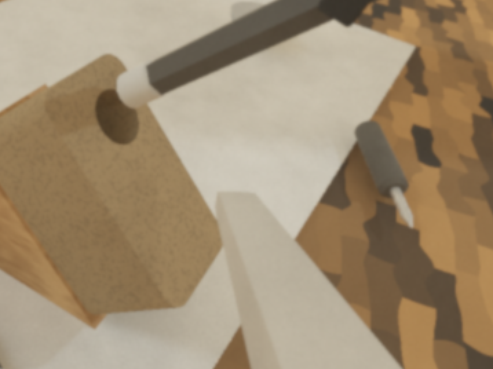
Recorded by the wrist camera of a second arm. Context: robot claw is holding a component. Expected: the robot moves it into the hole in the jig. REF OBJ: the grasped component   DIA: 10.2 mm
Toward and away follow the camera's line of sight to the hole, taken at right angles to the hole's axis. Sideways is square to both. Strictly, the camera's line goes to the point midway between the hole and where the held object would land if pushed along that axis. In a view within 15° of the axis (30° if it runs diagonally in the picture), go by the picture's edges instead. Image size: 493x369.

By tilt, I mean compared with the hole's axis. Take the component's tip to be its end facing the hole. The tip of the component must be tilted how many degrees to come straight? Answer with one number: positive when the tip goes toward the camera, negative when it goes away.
-3°
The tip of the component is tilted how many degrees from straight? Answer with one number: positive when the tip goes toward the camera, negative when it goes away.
+3°
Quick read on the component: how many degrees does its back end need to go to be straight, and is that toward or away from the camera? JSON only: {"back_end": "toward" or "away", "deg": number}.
{"back_end": "toward", "deg": 3}
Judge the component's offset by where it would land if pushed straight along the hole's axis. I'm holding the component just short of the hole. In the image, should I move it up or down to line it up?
down
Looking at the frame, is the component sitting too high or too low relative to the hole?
Too high
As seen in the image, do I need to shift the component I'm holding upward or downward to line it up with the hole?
downward
